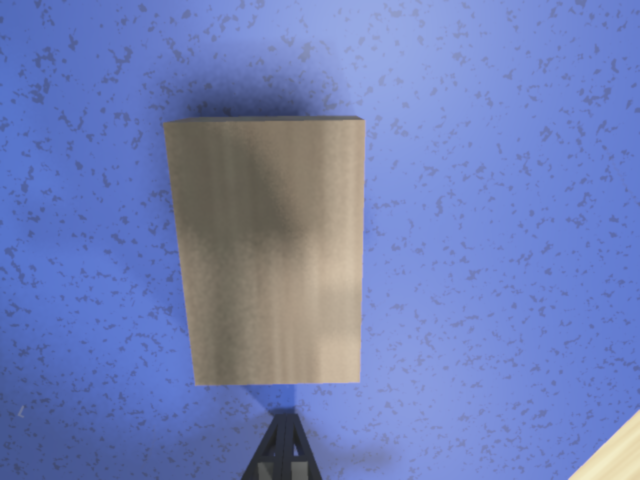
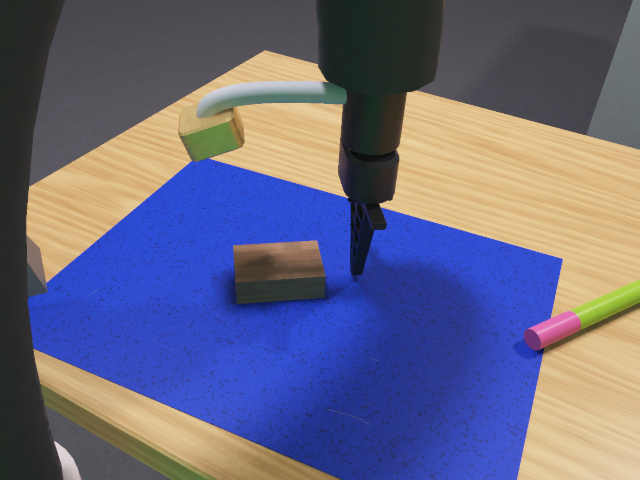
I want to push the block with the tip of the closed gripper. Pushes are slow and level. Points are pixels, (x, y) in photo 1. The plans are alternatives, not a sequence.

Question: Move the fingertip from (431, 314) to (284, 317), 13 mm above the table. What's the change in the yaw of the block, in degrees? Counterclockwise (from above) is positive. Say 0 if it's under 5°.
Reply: -28

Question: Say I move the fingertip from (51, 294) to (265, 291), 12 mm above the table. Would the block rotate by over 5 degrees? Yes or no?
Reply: Yes

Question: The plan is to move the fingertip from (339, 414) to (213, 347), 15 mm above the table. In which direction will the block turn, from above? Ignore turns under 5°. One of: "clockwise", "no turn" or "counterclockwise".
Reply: clockwise

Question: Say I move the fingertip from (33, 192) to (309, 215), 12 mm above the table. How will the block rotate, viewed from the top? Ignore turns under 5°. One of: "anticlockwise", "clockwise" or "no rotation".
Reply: clockwise

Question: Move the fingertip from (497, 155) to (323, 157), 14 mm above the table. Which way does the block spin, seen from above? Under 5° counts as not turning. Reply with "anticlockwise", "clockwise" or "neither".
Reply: anticlockwise

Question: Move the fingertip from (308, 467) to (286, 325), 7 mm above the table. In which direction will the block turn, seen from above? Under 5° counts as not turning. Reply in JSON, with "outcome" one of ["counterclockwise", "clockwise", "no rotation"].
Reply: {"outcome": "no rotation"}

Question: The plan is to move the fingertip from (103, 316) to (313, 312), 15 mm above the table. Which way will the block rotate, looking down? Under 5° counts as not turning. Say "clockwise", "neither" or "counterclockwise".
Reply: counterclockwise

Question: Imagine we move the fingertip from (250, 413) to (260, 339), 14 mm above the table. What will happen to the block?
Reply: It slides along with almost no turn.

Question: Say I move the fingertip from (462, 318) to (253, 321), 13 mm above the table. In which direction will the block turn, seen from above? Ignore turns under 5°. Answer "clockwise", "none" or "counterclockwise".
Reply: clockwise

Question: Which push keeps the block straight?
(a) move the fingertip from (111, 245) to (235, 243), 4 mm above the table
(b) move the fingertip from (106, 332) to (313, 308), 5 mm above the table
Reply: (a)
